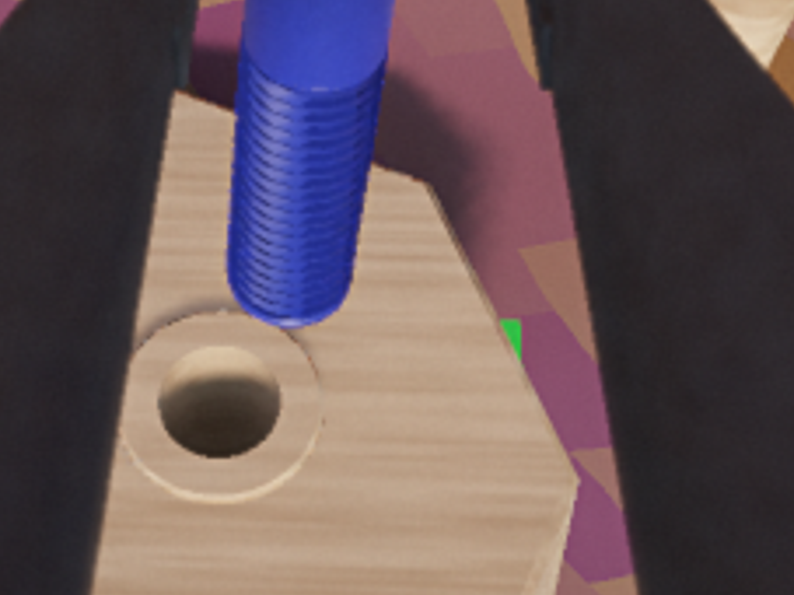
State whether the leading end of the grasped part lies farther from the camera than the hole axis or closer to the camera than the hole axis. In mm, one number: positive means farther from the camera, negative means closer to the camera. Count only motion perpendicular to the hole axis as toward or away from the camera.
-4.7
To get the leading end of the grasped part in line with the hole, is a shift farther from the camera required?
Yes
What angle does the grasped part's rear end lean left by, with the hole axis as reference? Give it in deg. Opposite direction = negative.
-4
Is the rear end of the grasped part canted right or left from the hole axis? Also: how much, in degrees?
Right, 4°
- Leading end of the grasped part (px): x=288, y=273
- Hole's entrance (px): x=219, y=401
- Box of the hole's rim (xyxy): [158, 346, 281, 458]
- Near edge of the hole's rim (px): x=220, y=458
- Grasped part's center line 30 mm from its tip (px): x=309, y=84
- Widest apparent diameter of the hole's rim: 124 px
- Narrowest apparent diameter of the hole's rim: 112 px
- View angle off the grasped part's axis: 31°
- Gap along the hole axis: 33.7 mm
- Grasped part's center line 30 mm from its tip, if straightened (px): x=287, y=85
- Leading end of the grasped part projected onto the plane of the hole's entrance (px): x=290, y=440
